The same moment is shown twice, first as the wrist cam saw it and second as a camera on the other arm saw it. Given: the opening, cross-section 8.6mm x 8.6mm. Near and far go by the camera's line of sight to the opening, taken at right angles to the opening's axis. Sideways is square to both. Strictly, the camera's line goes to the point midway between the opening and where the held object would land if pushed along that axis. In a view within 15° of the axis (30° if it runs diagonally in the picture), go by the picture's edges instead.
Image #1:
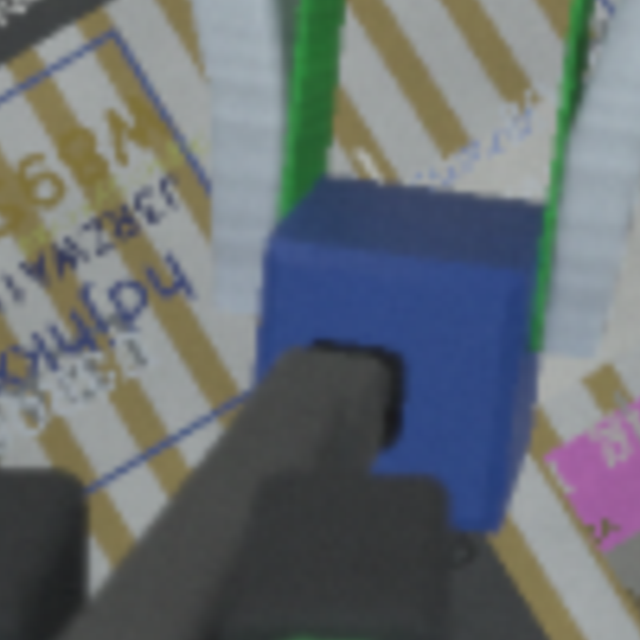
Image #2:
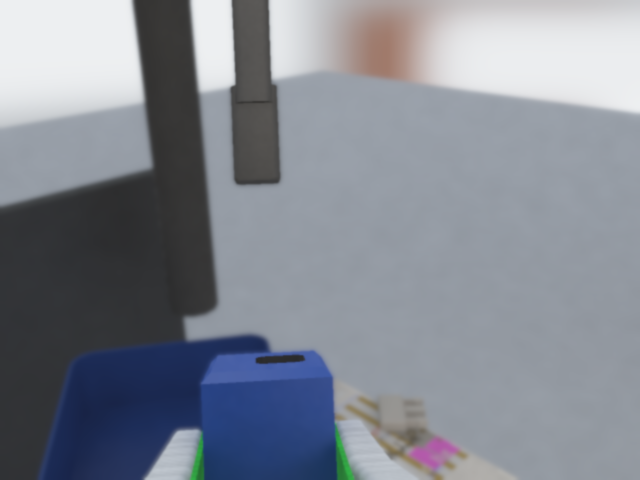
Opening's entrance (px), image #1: [350, 396]
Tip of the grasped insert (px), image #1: [329, 405]
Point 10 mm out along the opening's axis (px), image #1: [329, 431]
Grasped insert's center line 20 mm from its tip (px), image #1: [273, 495]
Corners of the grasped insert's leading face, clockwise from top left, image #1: [279, 342], [391, 358], [379, 466], [268, 450]
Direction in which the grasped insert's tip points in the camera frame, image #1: [0.10, -0.26, 0.96]
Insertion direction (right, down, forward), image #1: [0.10, -0.26, 0.96]
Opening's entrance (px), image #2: [280, 359]
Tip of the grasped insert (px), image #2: [257, 182]
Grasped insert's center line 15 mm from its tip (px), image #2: [254, 90]
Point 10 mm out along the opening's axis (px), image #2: [277, 301]
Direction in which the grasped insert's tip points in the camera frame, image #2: [0.04, 1.00, -0.02]
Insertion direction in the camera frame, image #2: [0.04, 1.00, -0.02]
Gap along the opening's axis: 30.0 mm
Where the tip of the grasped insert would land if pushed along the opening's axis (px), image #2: [264, 367]
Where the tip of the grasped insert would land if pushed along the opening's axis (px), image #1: [394, 301]
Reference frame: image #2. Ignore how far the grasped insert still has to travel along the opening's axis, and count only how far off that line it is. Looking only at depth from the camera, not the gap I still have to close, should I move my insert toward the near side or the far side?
Toward the far side.
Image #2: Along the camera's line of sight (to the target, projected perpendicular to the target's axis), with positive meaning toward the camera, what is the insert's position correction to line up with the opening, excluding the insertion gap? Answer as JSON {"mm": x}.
{"mm": -8.0}
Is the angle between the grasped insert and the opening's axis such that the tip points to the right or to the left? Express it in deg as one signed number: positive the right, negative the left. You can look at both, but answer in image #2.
0
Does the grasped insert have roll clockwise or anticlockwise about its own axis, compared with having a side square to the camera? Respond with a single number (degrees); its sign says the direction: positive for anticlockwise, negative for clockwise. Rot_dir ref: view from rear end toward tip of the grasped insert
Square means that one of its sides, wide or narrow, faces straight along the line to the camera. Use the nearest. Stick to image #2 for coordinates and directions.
-1
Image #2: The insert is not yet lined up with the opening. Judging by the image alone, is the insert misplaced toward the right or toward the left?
Toward the left
